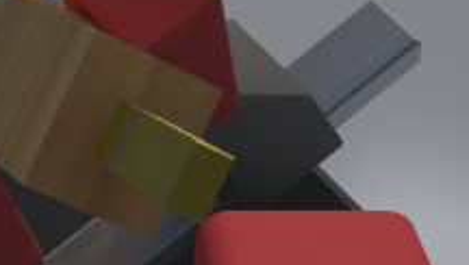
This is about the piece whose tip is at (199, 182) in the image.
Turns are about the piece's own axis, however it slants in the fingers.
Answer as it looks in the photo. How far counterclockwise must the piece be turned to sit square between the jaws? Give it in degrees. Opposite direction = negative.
-28
